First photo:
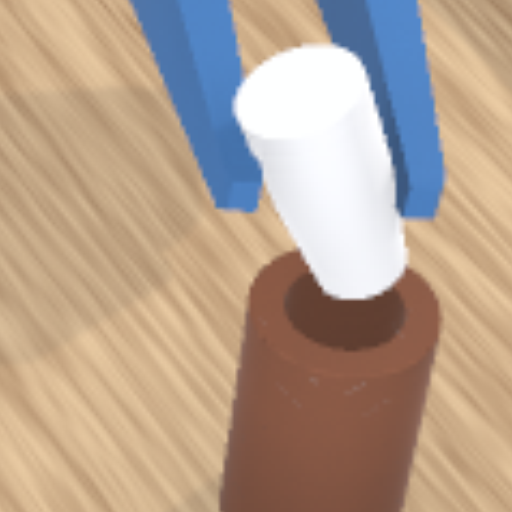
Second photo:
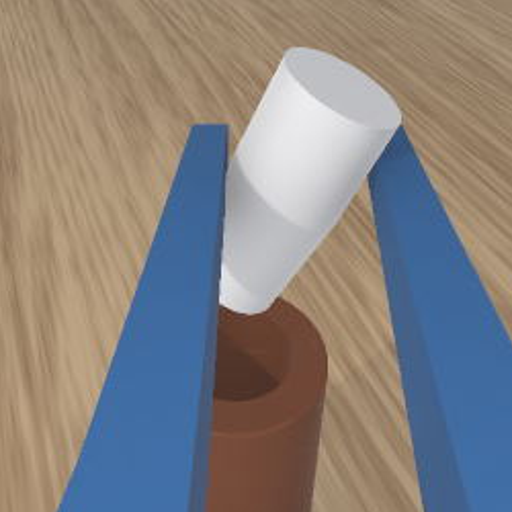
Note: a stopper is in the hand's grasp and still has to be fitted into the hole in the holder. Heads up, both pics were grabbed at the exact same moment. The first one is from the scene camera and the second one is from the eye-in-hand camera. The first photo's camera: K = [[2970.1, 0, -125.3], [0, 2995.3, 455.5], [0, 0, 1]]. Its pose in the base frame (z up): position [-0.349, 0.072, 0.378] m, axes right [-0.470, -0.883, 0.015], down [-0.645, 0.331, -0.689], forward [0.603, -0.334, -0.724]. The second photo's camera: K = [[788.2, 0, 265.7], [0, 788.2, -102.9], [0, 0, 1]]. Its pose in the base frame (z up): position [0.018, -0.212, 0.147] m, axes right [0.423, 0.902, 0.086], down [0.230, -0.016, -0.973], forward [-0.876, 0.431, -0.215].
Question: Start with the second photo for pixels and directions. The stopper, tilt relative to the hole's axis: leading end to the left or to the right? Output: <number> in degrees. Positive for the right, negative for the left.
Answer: -22
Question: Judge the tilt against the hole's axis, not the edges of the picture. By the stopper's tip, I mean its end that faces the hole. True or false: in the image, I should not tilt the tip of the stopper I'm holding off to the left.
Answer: True
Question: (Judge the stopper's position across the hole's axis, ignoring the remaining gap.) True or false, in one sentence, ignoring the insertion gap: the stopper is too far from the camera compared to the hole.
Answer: True, it is too far from the camera.
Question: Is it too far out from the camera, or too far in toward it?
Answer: Too far out from the camera, 2.6 mm.
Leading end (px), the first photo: (362, 265)
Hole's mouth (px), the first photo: (344, 307)
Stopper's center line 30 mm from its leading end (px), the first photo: (313, 129)
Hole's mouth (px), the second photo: (232, 350)
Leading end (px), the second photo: (233, 277)
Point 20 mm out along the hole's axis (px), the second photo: (241, 242)
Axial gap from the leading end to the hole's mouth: 0.0116 m
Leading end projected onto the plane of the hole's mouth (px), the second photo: (228, 337)
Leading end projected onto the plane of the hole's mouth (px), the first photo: (352, 319)
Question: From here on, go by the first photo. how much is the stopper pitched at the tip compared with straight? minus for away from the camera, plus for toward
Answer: -6°
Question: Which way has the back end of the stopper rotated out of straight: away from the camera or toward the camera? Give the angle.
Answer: Toward the camera, 6°
